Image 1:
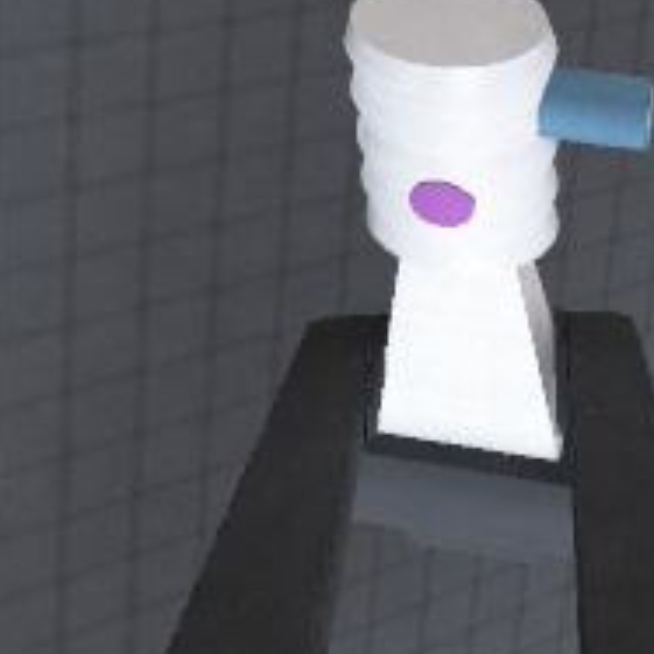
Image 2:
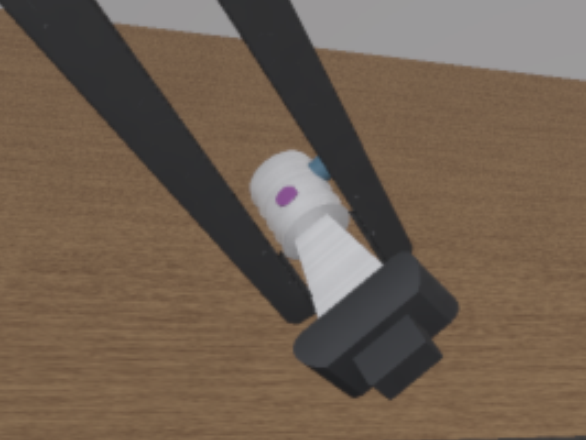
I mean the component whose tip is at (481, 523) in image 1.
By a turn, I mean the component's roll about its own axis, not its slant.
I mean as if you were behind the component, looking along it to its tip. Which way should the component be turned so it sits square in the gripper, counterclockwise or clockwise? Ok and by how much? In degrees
Counterclockwise, 11°
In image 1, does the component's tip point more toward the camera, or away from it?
Away
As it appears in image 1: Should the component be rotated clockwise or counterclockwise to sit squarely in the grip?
Counterclockwise
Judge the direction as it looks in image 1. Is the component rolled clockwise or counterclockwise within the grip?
Clockwise
